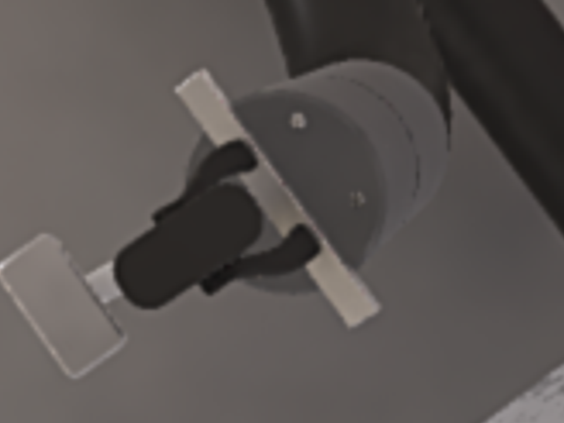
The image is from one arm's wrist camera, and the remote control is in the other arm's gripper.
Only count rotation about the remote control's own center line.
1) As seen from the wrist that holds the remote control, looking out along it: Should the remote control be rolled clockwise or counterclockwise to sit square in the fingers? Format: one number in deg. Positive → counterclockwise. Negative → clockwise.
-0.3
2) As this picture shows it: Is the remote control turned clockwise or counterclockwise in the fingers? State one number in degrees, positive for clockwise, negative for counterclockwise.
0.3
